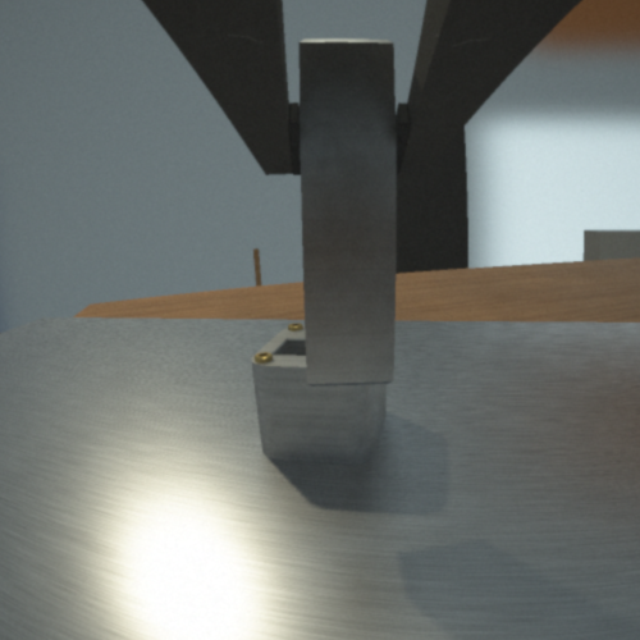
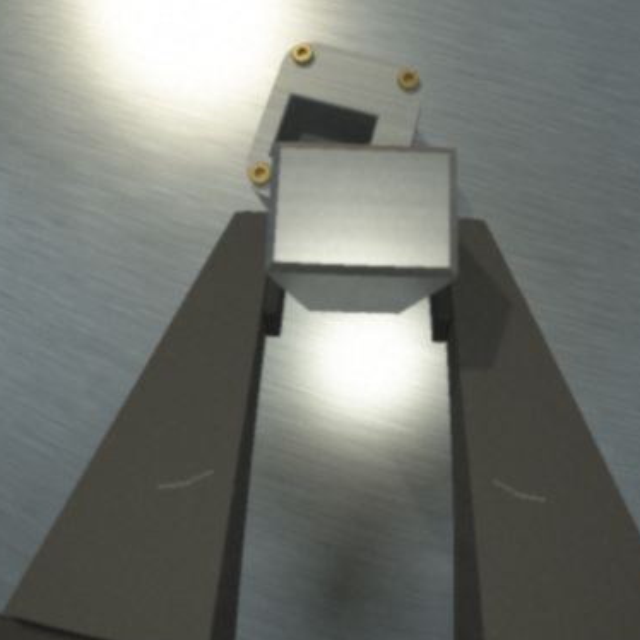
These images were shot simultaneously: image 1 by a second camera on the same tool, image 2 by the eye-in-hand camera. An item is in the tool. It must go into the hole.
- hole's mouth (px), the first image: [313, 346]
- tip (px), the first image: [348, 375]
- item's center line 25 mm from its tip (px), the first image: [347, 287]
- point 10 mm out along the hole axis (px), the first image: [311, 320]
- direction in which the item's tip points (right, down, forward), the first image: [0.01, 0.96, 0.27]
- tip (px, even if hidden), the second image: [354, 282]
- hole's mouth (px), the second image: [324, 135]
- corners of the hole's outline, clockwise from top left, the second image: [291, 94], [377, 116], [359, 179], [270, 155]
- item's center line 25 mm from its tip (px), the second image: [356, 270]
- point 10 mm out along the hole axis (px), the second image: [321, 122]
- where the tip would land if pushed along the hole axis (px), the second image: [355, 284]
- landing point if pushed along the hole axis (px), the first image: [349, 389]
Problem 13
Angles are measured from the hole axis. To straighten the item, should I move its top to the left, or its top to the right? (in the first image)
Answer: Top to the left
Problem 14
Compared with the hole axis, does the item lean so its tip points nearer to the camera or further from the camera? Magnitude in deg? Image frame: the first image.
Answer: 1.3 deg further
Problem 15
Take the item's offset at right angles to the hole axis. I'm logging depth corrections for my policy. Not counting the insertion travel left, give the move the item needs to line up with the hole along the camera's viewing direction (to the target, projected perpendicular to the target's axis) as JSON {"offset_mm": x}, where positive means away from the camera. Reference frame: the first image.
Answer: {"offset_mm": 41.7}
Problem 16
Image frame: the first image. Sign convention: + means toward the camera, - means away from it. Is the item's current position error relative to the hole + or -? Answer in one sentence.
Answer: The error is +.
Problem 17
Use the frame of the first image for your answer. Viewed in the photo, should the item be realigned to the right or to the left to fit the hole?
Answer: Left
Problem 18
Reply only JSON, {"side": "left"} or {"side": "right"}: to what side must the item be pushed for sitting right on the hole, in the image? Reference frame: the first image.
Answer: {"side": "left"}
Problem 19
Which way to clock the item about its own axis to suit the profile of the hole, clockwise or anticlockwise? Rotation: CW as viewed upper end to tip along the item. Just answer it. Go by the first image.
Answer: clockwise
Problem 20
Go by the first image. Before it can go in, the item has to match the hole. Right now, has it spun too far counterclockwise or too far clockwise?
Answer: counterclockwise
